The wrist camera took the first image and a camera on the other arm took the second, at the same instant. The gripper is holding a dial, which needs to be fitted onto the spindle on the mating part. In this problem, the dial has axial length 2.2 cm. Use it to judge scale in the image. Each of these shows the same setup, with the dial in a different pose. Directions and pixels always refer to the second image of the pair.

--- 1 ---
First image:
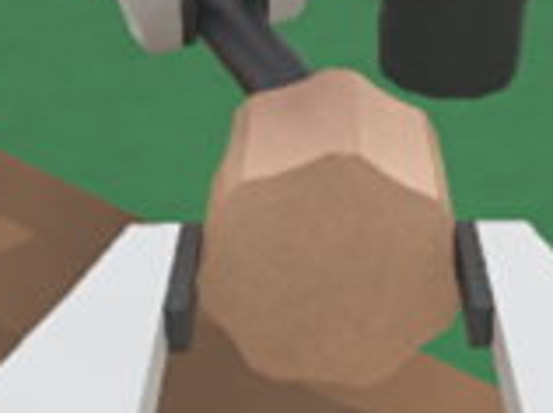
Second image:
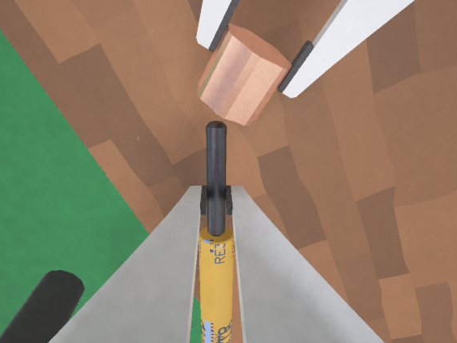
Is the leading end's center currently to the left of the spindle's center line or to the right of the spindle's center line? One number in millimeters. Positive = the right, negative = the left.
4
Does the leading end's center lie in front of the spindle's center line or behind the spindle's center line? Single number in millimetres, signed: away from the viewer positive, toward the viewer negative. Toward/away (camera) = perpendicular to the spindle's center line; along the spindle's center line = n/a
-1
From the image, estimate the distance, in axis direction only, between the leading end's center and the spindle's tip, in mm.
7 mm

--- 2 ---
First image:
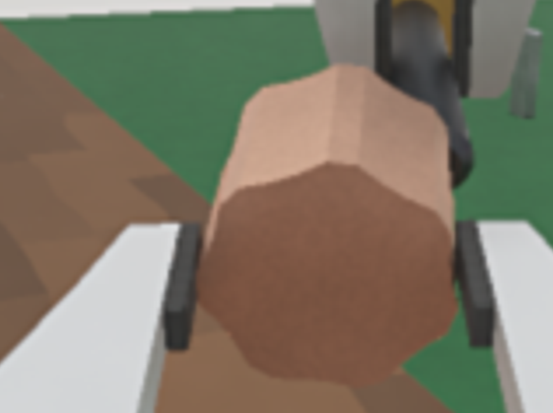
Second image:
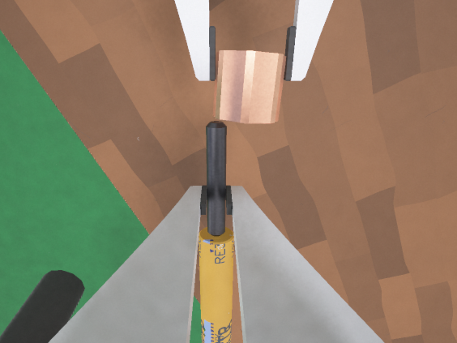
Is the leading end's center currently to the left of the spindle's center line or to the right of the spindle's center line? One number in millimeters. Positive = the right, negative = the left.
11
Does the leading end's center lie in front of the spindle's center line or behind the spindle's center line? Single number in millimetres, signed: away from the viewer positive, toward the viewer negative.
1
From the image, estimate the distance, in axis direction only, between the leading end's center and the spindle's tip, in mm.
1 mm

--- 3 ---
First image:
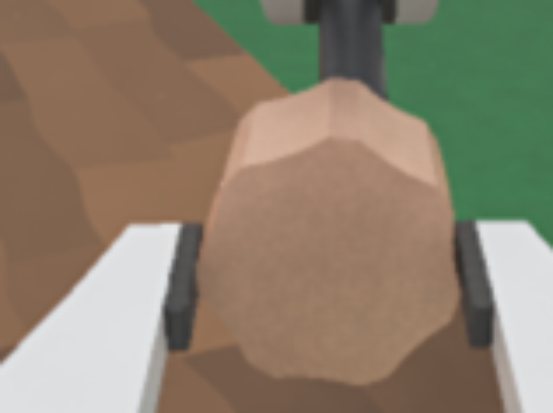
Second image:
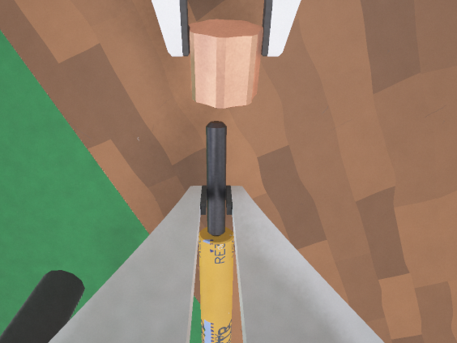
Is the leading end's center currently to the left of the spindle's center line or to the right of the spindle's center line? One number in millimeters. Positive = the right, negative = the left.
2
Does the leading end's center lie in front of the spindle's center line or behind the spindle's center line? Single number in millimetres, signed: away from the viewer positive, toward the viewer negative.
3
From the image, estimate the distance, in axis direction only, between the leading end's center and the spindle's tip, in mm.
9 mm

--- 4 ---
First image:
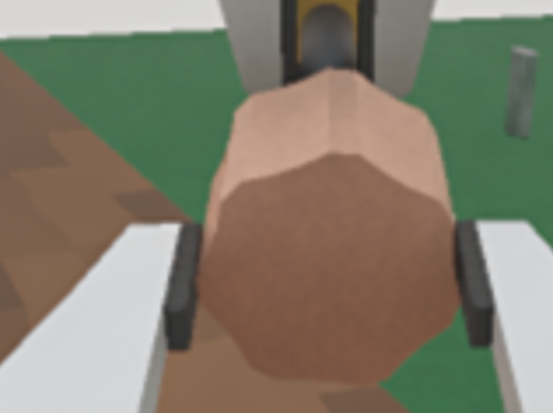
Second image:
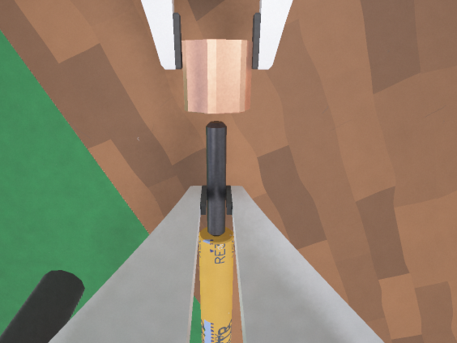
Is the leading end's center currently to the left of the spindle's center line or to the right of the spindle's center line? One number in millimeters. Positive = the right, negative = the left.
0
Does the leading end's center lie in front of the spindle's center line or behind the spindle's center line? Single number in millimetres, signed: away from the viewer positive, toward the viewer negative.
0
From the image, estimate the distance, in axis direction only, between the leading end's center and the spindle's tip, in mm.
5 mm
